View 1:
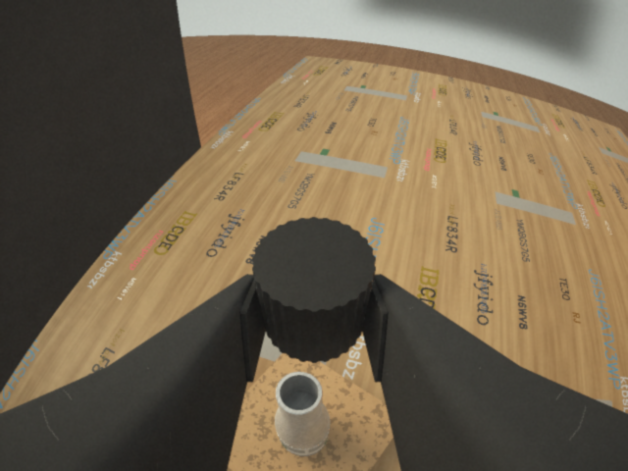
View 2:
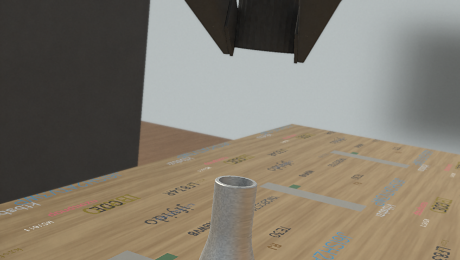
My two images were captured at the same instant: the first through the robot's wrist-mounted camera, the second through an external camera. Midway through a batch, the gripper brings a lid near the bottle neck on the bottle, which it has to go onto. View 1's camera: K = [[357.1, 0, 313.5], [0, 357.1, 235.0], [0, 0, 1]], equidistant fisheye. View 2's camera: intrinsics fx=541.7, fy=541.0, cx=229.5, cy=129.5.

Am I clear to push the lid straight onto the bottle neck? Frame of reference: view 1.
No. Move the lid 5.3 mm left and 0.7 mm away from the camera. Then guide it straight on.
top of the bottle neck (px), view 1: (299, 392)
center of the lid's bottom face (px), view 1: (314, 317)
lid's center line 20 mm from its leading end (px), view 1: (314, 261)
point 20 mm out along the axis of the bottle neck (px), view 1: (296, 370)
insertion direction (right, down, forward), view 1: [0.00, 0.71, 0.71]
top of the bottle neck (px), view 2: (236, 181)
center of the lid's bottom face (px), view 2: (264, 50)
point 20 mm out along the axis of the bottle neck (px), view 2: (241, 132)
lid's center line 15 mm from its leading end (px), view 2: (269, 9)
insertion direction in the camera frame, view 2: [-0.10, 0.98, 0.18]
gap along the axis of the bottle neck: 52.3 mm
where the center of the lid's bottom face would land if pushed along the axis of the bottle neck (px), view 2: (249, 183)
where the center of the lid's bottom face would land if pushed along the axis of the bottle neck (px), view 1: (314, 393)
